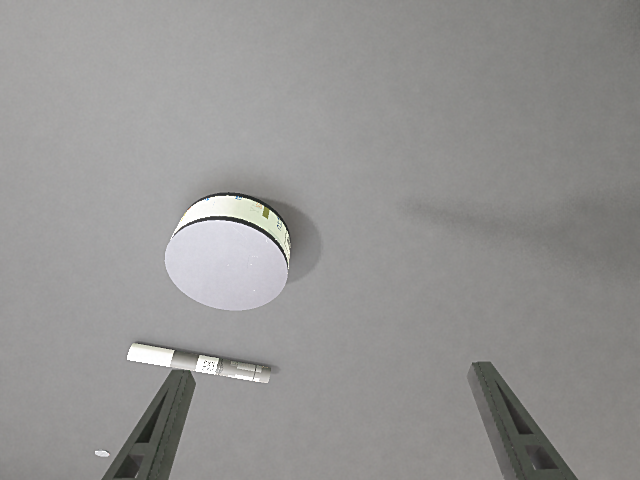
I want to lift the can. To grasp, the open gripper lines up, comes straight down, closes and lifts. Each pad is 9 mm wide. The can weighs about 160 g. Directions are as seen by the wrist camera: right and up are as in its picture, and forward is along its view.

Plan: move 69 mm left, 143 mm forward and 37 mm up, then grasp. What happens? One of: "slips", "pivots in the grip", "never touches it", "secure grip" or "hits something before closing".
secure grip

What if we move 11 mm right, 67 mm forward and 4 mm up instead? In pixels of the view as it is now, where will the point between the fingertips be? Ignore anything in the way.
[347, 318]

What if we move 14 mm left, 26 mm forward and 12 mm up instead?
[294, 319]

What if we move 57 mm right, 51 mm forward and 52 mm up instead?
[442, 228]

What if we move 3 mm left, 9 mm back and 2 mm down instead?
[321, 389]
